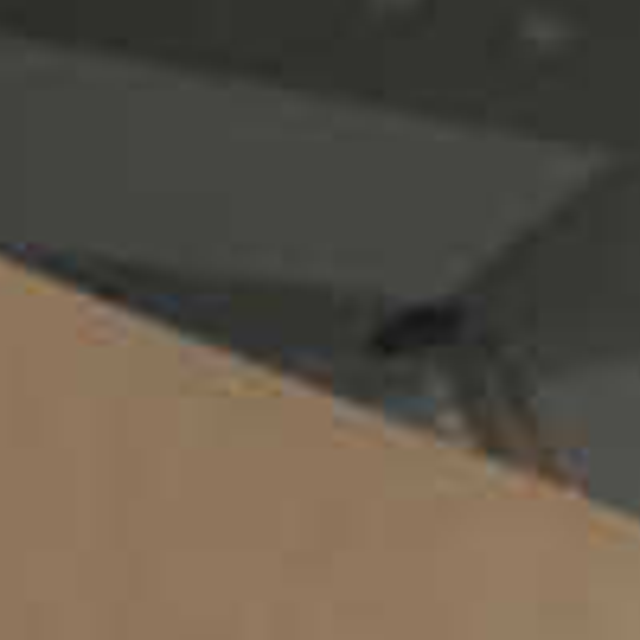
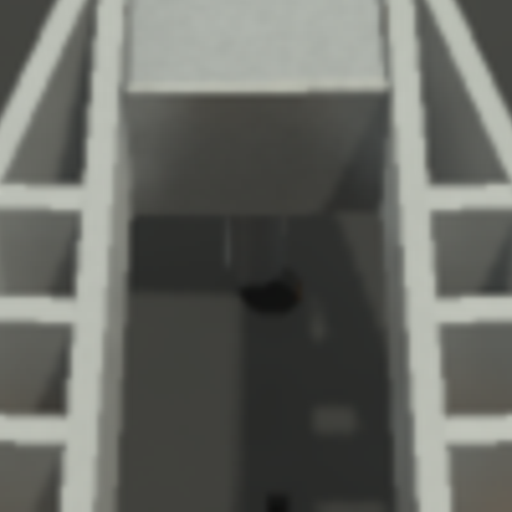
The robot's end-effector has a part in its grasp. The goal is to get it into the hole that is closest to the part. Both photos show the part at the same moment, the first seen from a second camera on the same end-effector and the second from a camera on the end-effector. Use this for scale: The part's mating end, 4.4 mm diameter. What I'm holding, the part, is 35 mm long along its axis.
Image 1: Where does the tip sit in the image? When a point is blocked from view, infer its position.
(462, 355)
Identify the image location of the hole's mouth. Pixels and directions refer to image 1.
(416, 330)
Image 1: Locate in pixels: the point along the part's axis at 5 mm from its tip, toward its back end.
(502, 445)
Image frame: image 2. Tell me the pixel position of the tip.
(255, 264)
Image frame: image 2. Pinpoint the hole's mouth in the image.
(270, 289)
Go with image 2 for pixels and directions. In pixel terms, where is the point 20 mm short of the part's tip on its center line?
(255, 117)
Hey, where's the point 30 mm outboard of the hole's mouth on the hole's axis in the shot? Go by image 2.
(315, 64)
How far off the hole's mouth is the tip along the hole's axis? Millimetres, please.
2.0 mm
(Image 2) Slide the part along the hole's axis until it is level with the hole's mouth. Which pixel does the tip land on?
(253, 277)
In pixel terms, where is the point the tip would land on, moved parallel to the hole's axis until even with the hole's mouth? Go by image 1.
(449, 317)
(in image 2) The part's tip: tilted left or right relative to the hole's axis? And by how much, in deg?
right, 5 degrees
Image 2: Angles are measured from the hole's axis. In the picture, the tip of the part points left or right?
right
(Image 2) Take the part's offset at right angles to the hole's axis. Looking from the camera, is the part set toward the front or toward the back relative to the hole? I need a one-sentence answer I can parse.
It is set toward the back.
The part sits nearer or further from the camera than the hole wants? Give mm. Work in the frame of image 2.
Further, 0.8 mm.
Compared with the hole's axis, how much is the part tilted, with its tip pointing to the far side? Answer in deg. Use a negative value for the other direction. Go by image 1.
3
